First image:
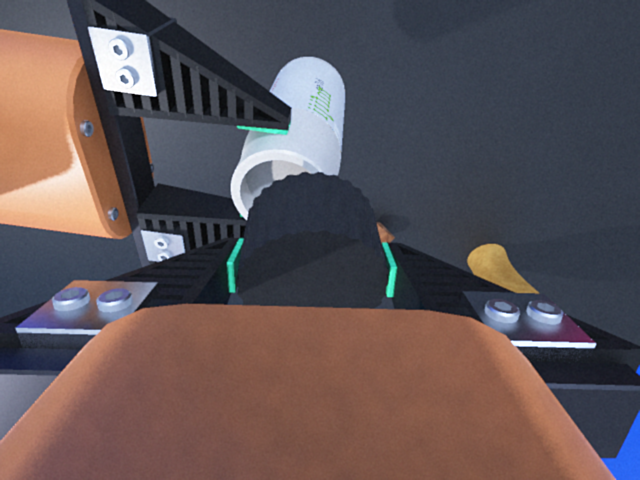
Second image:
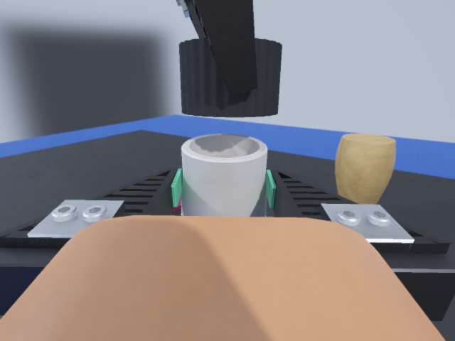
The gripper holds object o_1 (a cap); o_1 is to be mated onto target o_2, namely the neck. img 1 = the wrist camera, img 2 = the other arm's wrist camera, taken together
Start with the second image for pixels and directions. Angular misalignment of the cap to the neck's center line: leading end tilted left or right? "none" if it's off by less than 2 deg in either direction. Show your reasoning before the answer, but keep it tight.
Leading end at (229, 112)
10 mm back along its center line: (230, 89)
If it were straight, that would be at (230, 89)
The difference has a component of 0.2 px left
At about 2.31 px/mm, that's 0.2 / 2.31 = 0.1 mm
Its back end leans asin(0.1 / 10) = 1° that way, so its leading end points right
Final answer: none
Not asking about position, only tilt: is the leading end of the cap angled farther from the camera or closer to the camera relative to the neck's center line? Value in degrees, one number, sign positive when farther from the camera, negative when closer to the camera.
-7
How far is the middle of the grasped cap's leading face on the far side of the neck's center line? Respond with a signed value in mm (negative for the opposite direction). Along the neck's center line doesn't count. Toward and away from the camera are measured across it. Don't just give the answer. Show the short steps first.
The second image: leading end at (229, 112), neck at (224, 145)
The first image: leading end at (311, 226), neck at (281, 197)
Let g be the gap along the axis, d the offset away from the second image's camera, and s the offset to the right in the second image
s ≈ 2.1 mm
In the second image it looks 14.5 mm out along the axis: 0.95 g + 0.32 d = 14.5
In the first image it looks 12.0 mm across the axis (right is positive): 0.99 d + 0.17 s = 12.0
Solving: g = 11.3 mm, d = 11.8 mm
Final answer: 11.8
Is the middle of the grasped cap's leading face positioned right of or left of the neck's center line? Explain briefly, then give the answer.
Leading end at (229, 112), neck at (224, 145)
Gap along the axis ≈ 11.4 mm
Pushed straight on, it lands at (229, 137)
Its miss has a component of 4.6 px right
Scale that way ≈ 2.25 px/mm
Offset = 4.6 / 2.25 = 2.0 mm
Final answer: Right
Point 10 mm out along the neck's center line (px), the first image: (276, 214)
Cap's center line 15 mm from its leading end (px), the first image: (312, 258)
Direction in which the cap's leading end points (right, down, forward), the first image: [-0.04, -0.66, 0.75]
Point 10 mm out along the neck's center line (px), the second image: (224, 121)
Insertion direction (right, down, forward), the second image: [-0.02, 0.91, 0.40]
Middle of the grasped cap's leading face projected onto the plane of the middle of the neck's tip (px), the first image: (314, 206)
